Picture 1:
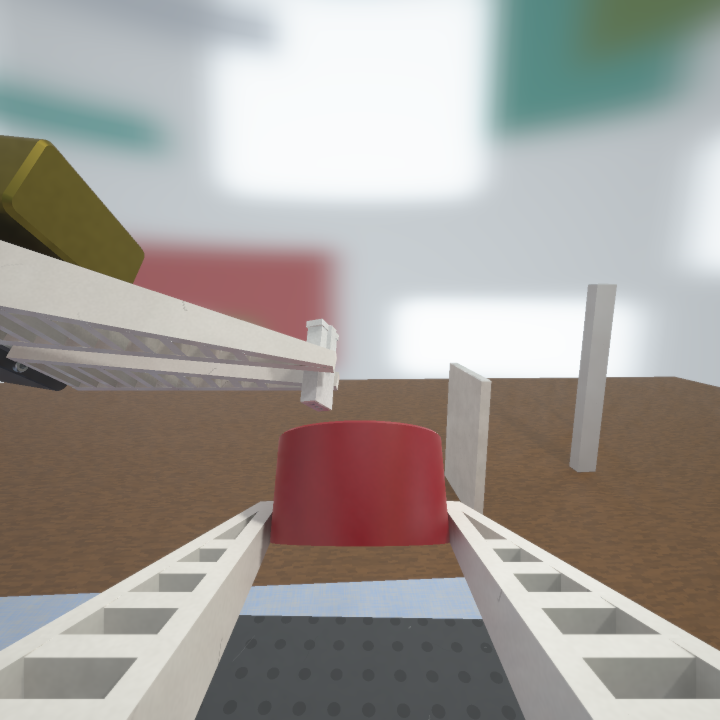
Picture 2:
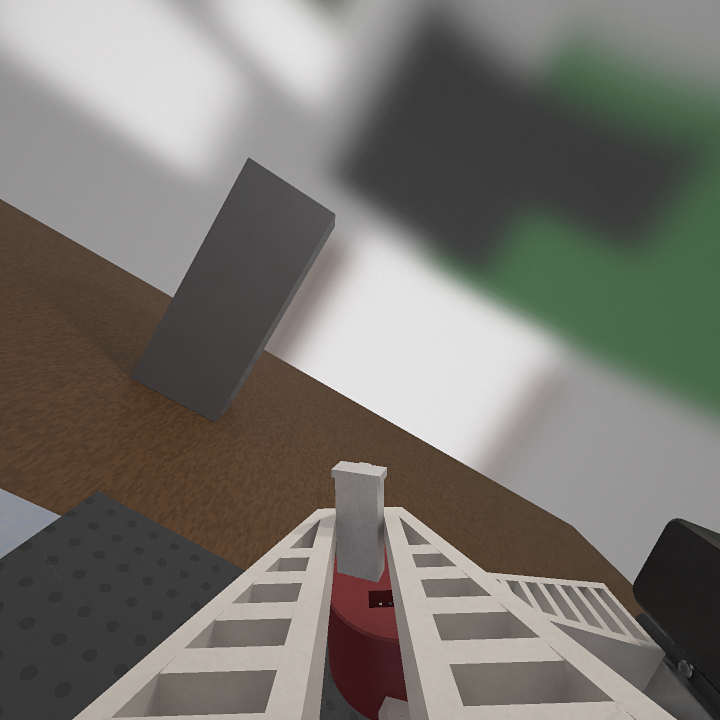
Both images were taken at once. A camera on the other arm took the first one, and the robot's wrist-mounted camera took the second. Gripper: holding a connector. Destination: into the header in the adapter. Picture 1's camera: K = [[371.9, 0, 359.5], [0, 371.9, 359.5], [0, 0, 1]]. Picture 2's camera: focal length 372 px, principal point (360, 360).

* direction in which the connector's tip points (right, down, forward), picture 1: [-0.04, 0.92, -0.39]
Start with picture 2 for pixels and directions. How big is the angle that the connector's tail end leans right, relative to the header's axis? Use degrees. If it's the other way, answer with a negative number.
1
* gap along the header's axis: 1.2 cm
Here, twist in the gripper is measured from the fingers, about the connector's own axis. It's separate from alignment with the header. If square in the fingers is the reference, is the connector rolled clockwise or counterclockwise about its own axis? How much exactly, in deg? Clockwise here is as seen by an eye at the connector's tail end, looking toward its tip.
22° clockwise
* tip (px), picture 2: (360, 571)
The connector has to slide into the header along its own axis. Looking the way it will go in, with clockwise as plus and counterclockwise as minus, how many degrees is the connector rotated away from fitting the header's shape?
+22°
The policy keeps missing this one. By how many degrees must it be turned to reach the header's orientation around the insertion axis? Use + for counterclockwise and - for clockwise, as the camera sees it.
22°
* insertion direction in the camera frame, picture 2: [0.03, 0.99, 0.15]
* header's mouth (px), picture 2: (390, 598)
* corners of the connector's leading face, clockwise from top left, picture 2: (345, 560), (384, 570), (377, 583), (337, 573)
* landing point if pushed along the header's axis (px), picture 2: (362, 615)
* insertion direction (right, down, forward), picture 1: [0.00, 0.92, -0.40]
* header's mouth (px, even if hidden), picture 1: (330, 442)
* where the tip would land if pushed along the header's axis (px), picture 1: (314, 447)
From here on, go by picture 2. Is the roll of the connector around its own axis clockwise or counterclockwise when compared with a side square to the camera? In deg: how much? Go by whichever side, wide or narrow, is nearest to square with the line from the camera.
22° clockwise
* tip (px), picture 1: (316, 406)
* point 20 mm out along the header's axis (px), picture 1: (332, 372)
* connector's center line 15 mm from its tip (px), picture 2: (360, 513)
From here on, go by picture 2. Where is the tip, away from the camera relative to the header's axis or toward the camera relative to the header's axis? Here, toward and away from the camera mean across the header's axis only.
toward
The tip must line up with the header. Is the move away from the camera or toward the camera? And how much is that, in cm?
0.5 cm away
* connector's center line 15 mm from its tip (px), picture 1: (320, 360)
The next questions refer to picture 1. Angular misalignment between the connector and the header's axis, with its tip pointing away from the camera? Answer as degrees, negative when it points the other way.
1
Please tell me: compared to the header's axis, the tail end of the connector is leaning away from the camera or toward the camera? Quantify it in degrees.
1° toward
